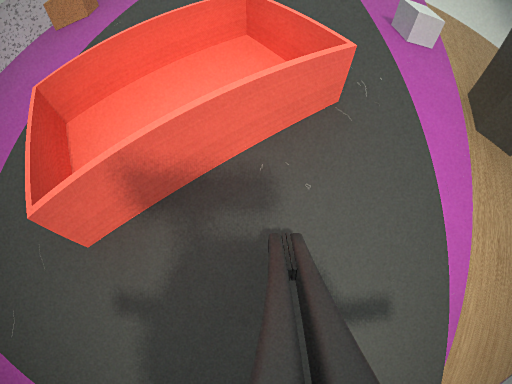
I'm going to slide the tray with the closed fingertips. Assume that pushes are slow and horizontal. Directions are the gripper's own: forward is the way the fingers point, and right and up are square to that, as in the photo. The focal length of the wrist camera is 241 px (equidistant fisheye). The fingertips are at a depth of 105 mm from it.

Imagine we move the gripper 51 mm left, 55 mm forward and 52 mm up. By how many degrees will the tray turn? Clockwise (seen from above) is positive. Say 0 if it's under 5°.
0

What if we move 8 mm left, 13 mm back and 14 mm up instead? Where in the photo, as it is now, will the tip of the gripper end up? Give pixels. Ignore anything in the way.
[268, 224]

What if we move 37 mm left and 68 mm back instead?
[153, 379]

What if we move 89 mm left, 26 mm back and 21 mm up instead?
[63, 215]
